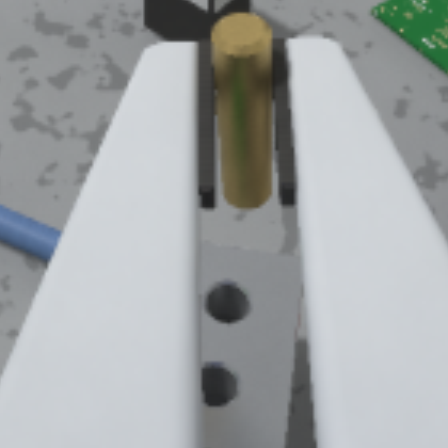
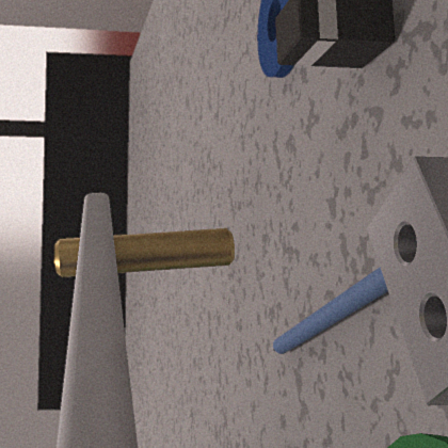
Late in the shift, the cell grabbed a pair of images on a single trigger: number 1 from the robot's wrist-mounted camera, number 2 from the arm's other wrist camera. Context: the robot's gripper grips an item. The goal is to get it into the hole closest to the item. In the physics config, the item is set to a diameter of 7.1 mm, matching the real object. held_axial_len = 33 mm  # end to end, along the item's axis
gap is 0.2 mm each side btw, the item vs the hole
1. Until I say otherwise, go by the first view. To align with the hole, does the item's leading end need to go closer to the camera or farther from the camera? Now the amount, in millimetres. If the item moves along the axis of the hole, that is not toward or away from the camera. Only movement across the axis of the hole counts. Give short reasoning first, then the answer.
The first view: tip at (247, 192), hole at (227, 301)
The second view: tip at (232, 246), hole at (404, 243)
Let g be the gap along the axis, d the offset away from the first view's camera, and s the offset to the right in the first view
s ≈ 0.3 mm
In the first view it looks 15.9 mm out along the axis: 0.49 g + 0.87 d = 15.9
In the second view it looks 30.1 mm out along the axis: 0.87 g + 0.28 d - 0.4 s = 30.1
Solving: g = 35.2 mm, d = -1.6 mm
Answer: 1.6 mm farther
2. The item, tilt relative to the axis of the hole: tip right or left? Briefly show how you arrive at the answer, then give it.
Tip at (247, 192)
30 mm back along its center line: (242, 47)
If it were straight, that would be at (270, 47)
The difference has a component of 27.9 px left
At about 8.38 px/mm, that's 27.9 / 8.38 = 3.3 mm
Its tail end leans asin(3.3 / 30) = 6° that way, so its tip points right
Answer: right
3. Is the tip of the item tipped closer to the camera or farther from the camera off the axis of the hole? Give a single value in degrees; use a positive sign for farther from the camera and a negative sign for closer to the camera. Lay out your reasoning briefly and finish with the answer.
Tip at (247, 192)
30 mm back along its center line: (242, 47)
If it were straight, that would be at (270, 47)
The difference has a component of 3.8 px closer to the camera
At about 5.97 px/mm, that's 3.8 / 5.97 = 0.6 mm
Its tail end leans asin(0.6 / 30) = 1° that way, so its tip points farther from the camera
Answer: +1
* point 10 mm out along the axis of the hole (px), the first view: (232, 273)
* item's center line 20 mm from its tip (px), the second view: (126, 253)
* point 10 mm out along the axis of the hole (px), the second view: (356, 242)
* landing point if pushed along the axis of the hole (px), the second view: (407, 248)
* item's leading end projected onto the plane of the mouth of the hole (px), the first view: (228, 309)
